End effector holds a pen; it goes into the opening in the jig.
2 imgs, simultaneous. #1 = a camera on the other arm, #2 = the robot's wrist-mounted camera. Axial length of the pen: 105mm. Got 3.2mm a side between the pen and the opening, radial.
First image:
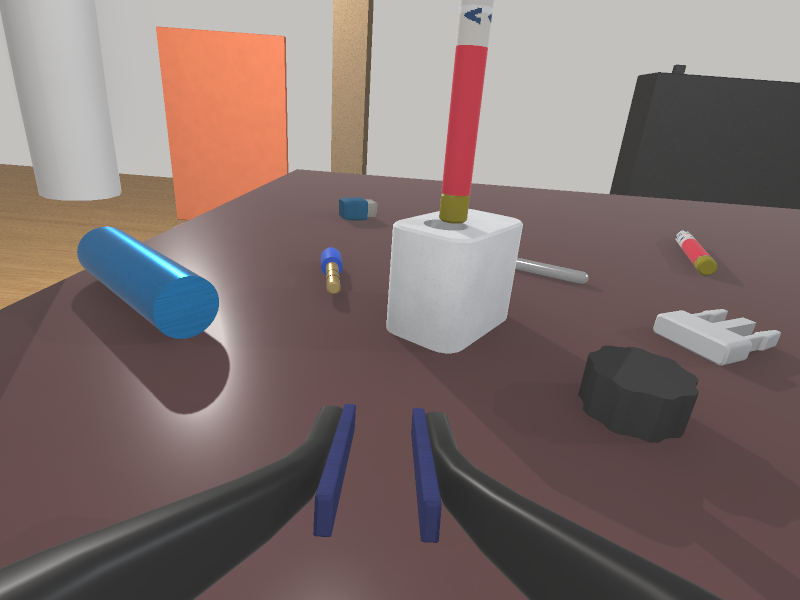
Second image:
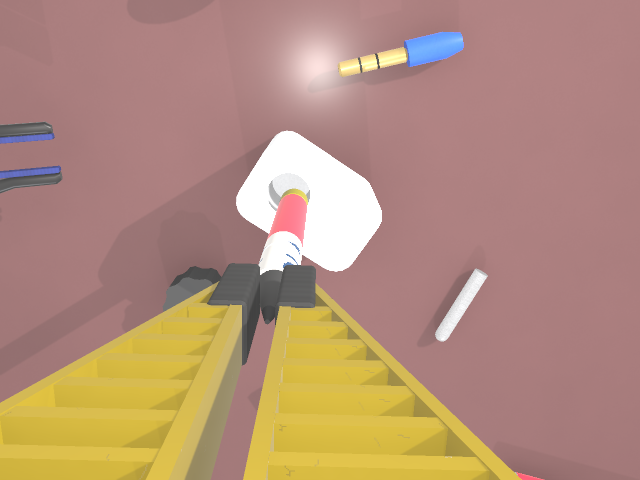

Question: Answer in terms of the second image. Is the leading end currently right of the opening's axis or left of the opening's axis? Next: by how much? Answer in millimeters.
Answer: right, 2.3 mm
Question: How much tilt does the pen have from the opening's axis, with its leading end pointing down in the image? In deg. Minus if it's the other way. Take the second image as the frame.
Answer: 0
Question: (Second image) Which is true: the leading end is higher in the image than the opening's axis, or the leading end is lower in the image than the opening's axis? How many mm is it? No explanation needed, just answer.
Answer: lower, 2.5 mm
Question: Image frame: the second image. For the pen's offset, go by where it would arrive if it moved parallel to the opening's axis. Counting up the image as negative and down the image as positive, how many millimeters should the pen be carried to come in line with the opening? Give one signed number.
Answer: -2.5 mm
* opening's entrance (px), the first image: (445, 224)
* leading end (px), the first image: (452, 220)
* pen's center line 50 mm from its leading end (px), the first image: (468, 76)
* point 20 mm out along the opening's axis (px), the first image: (451, 170)
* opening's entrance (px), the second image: (288, 194)
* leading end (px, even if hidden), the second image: (294, 201)
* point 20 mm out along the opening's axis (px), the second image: (285, 207)
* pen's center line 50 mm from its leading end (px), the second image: (285, 239)
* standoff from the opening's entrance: 1.2 mm
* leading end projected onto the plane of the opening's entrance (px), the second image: (294, 200)
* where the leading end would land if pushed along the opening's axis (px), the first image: (452, 223)
